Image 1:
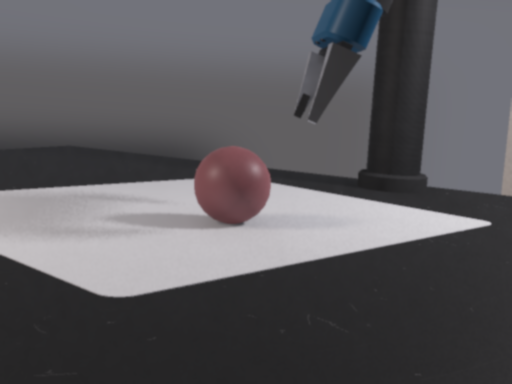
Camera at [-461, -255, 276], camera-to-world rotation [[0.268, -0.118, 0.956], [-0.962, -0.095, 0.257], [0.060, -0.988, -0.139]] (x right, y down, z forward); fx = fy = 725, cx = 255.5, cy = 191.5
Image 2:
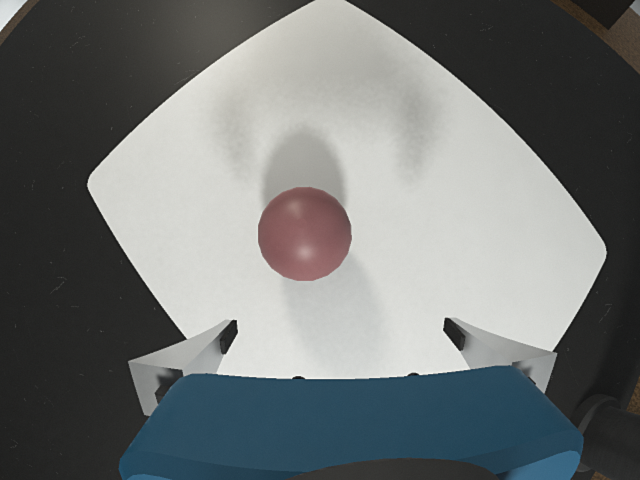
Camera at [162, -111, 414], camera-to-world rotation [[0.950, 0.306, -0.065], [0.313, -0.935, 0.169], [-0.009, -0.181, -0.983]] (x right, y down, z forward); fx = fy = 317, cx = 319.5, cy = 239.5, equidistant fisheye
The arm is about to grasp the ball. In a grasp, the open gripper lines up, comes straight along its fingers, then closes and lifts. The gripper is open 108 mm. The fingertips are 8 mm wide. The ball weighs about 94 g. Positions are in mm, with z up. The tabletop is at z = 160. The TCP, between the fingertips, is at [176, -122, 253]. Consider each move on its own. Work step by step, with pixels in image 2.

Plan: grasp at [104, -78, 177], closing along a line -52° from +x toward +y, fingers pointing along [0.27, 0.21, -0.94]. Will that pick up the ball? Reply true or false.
Open fingertips: [246, 172] and [286, 300]
Their height above the table: 17 mm
Way in: clear.
The fingers overlap it by 22 mm from their tips.
They only catch its edge, so the first finger pushes it aside.
Answer: false

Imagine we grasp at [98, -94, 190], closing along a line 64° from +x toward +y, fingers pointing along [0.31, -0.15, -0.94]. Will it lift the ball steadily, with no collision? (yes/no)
Open fingertips: [196, 297] and [299, 196]
Their height above the table: 30 mm
Way in: a finger hits the ball at [296, 187].
Answer: no

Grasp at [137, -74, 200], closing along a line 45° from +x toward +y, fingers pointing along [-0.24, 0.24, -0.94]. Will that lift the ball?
Open fingertips: [235, 269] and [373, 201]
Their height above the table: 40 mm
Way in: clear.
The fingers overlap it by 27 mm from their tips.
Width at the pads: 64 mm
Once gripped, the pads press on it about 15° from head-on.
Weight: about 94 g
Center of mass: [304, 234]
The pads can hold that.
Answer: Yes.
